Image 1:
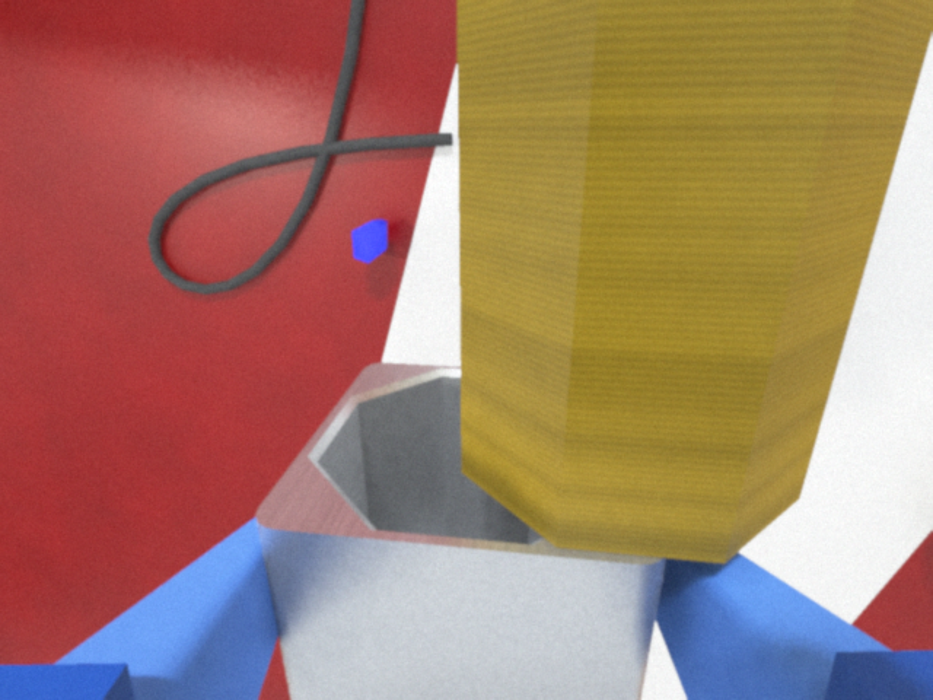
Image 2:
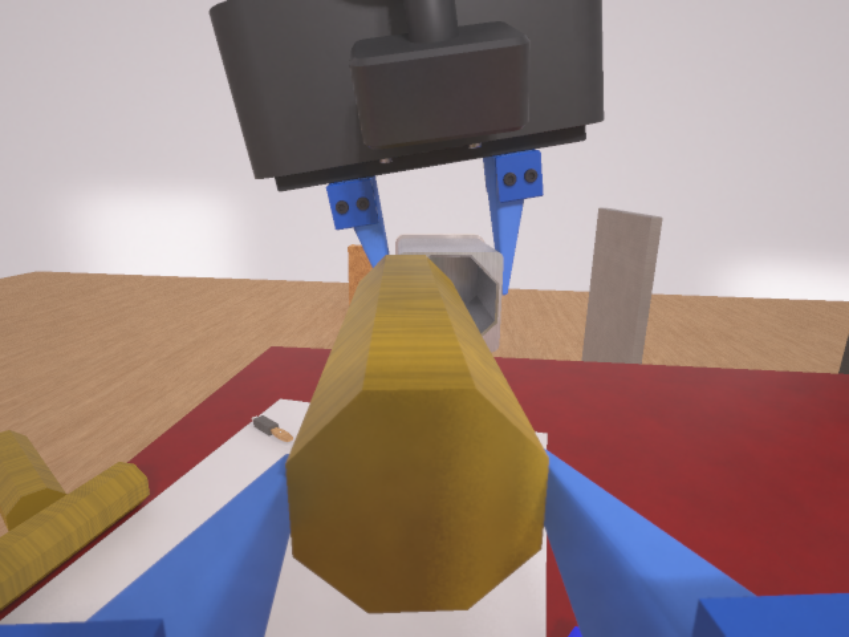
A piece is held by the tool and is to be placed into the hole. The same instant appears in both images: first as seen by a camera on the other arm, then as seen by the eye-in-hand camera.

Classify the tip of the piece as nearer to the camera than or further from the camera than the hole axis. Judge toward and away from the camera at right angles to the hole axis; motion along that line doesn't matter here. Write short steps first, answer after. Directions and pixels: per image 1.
Image 1: tip at (615, 448), hole at (474, 432)
Image 2: tip at (405, 300), hole at (450, 303)
Let g be the gap along the axis, d the offset away from image 1's camera, and s the offset to the right in image 1
s ≈ 18.6 mm
In image 1 it looks -1.9 mm out along the axis: 0.85 g + 0.51 d - 0.08 s = -1.9
In image 2 it looks -8.6 mm out along the axis: 0.26 g + 0.87 d - 0.41 s = -8.6
Solving: g = 0.2 mm, d = -1.2 mm
=> Nearer
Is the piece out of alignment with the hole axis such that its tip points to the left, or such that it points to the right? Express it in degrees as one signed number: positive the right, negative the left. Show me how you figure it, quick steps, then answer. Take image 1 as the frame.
Tip at (615, 448)
30 mm back along its center line: (644, 209)
If it were straight, that would be at (644, 209)
The difference has a component of 0.0 px to the right
At about 9.64 px/mm, that's 0.0 / 9.64 = 0.0 mm
Its rear end leans asin(0.0 / 30) = 0° that way
=> 0
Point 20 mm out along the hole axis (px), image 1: (475, 291)
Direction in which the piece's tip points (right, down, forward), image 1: [0.00, 0.92, 0.38]
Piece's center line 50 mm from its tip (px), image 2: (408, 336)
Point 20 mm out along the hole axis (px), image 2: (455, 316)
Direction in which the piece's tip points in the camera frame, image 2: [-0.05, -0.26, 0.96]
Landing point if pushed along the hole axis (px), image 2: (405, 300)
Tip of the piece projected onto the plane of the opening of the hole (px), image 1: (615, 449)
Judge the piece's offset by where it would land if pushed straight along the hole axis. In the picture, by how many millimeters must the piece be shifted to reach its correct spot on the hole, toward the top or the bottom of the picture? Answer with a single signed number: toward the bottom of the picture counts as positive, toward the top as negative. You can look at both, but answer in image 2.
+1.7 mm
